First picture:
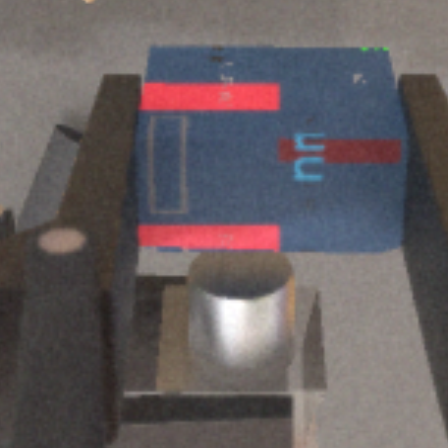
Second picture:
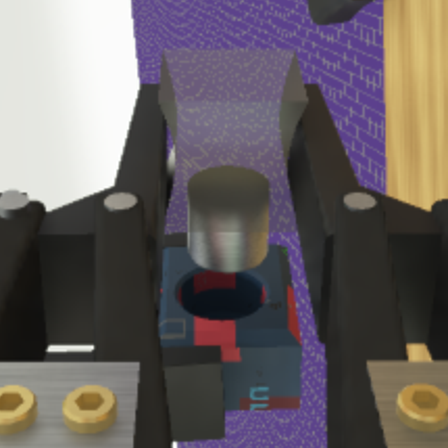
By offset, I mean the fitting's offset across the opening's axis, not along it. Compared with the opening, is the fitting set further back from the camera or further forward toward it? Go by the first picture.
Further back

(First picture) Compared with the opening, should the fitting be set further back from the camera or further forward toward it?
Further forward

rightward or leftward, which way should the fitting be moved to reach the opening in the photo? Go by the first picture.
rightward
